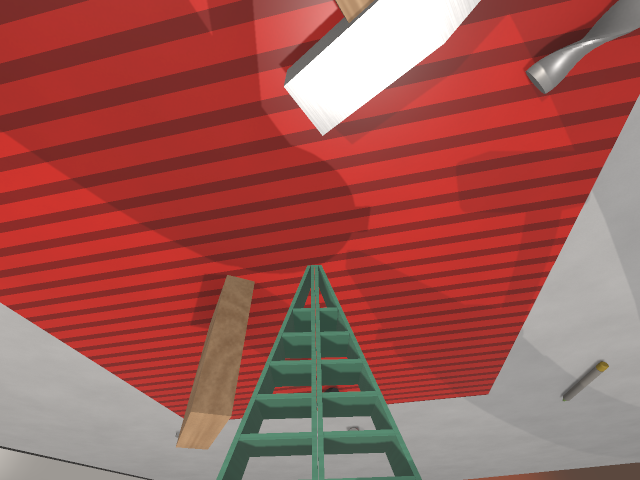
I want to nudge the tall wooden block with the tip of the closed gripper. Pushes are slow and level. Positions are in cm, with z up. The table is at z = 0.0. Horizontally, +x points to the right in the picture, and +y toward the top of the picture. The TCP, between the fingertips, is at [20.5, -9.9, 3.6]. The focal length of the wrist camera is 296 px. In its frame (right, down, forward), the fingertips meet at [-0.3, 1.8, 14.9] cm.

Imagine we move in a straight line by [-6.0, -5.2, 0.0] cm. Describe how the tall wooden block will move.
It slides, and turns counterclockwise by about 25° (seen from above).

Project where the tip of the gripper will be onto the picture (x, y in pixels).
[218, 332]

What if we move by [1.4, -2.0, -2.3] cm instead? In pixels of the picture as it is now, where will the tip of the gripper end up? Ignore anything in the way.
[337, 268]
